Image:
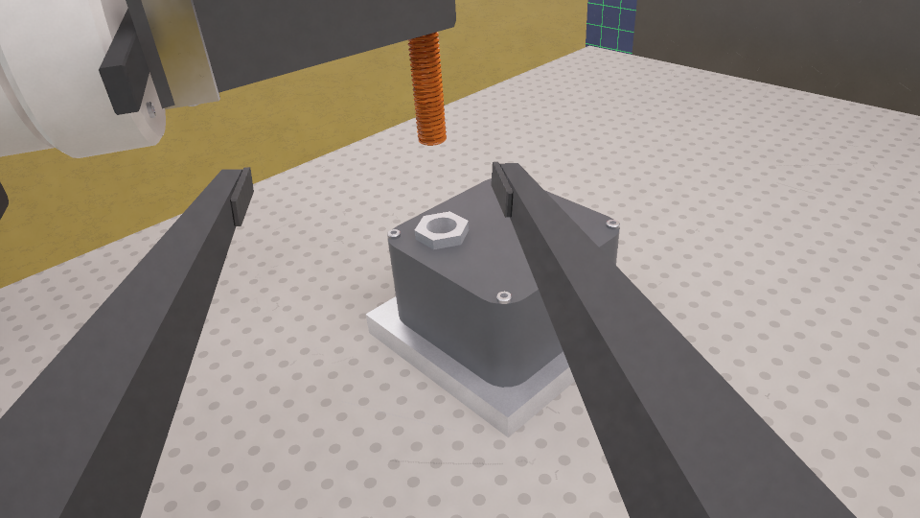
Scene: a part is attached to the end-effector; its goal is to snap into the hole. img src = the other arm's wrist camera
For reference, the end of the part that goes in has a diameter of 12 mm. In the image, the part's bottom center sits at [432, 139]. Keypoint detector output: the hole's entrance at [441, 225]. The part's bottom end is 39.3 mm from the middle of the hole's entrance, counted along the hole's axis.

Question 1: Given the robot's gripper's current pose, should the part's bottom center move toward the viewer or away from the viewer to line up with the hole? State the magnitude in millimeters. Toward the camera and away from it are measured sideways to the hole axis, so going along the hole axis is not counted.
2.5 mm toward
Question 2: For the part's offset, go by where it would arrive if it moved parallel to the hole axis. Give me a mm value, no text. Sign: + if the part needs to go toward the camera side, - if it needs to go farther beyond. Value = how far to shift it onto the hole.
2.5
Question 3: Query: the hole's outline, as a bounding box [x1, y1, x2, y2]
[426, 217, 456, 233]
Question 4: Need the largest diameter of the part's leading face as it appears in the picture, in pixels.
28
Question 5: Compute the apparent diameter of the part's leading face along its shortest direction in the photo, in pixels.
12
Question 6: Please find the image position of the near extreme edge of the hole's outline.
[442, 233]
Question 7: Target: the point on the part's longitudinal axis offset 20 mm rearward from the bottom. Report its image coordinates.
[428, 92]
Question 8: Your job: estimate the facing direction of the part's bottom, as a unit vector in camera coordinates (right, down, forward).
[0.06, 0.82, 0.57]
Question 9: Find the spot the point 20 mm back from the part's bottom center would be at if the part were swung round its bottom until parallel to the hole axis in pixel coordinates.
[428, 92]
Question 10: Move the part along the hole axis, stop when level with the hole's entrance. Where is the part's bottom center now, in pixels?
[439, 222]
